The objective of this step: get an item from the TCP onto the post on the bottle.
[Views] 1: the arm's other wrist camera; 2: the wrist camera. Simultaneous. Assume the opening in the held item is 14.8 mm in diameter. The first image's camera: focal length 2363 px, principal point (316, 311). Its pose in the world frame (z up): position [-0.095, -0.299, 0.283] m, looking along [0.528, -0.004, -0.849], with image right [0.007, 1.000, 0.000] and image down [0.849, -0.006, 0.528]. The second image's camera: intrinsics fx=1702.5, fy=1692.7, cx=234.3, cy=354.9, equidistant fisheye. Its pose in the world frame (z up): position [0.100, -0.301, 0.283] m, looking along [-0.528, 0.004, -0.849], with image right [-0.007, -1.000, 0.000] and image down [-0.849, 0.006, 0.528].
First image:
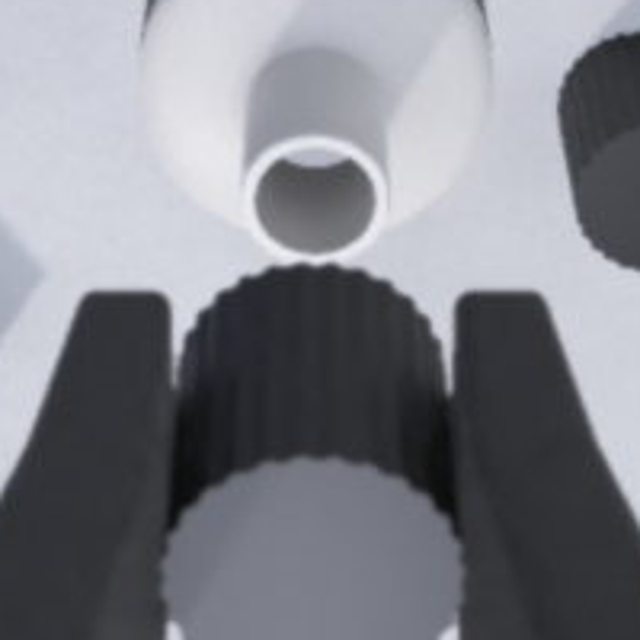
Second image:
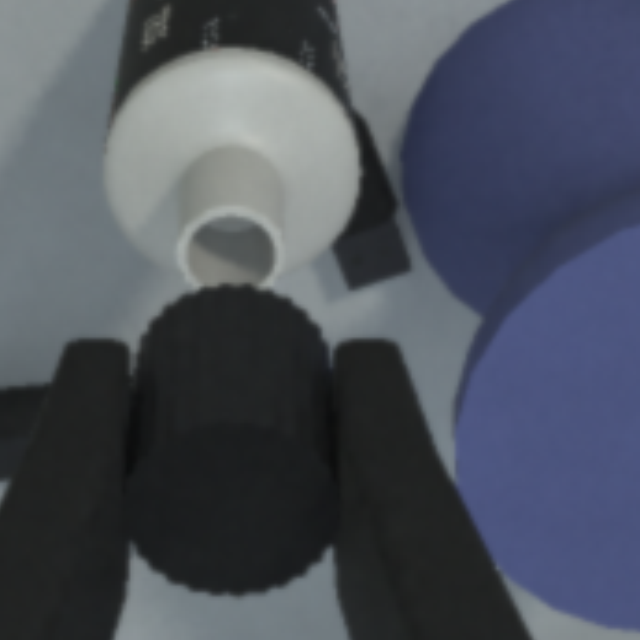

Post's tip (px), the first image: (315, 202)
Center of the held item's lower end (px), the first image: (311, 375)
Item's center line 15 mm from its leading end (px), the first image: (312, 492)
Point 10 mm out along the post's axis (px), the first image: (315, 261)
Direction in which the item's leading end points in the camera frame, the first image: [-0.01, -0.53, 0.85]
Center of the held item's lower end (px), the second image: (233, 367)
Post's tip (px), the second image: (231, 255)
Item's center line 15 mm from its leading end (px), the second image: (232, 449)
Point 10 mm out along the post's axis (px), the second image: (230, 297)
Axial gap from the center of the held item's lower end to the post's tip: 26.0 mm
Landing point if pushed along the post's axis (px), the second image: (233, 250)
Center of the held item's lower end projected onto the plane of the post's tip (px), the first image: (312, 208)
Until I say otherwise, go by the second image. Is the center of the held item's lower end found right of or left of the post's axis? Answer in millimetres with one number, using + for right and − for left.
0.3
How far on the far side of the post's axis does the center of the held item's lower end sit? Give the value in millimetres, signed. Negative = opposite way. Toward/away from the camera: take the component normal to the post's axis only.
-0.7
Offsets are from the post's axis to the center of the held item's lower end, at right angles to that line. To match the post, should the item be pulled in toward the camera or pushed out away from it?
Pushed out
